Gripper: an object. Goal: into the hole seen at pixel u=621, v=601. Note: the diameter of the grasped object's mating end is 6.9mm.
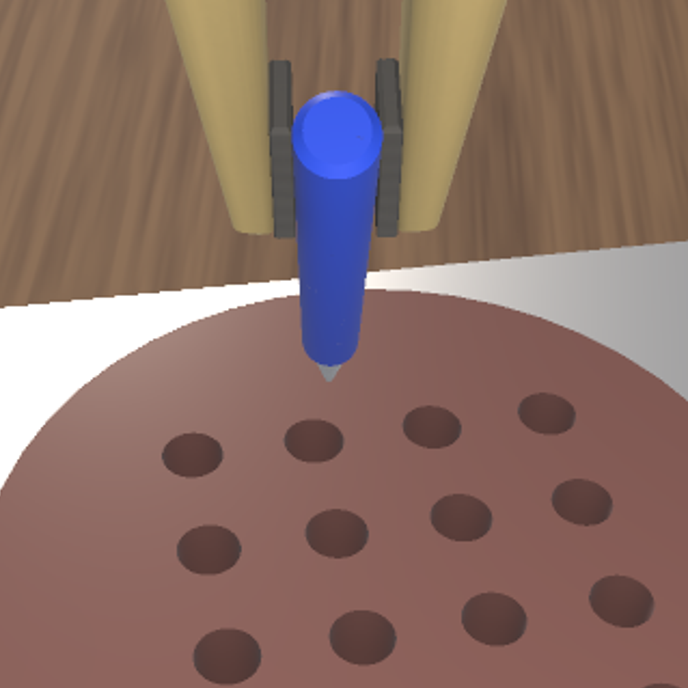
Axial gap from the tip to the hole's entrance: 24.3 mm
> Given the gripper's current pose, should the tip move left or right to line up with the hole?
Right
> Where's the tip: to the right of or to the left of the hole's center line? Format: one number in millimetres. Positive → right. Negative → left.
-55.7
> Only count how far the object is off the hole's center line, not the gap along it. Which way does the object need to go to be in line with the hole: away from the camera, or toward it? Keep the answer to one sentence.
It needs to go toward the camera.
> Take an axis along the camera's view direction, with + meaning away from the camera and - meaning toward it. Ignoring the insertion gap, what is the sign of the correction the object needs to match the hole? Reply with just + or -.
-
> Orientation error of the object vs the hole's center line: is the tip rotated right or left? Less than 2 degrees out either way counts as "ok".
Left
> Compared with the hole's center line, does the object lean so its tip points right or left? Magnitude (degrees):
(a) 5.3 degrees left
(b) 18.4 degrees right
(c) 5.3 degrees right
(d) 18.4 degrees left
a
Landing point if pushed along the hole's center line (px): (325, 474)
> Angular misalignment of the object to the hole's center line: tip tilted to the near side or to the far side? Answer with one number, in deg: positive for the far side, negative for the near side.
33.0
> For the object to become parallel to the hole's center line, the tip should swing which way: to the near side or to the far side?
Near side
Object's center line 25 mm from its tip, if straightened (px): (333, 259)
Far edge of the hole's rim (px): (623, 575)
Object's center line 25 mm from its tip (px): (330, 340)
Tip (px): (328, 377)
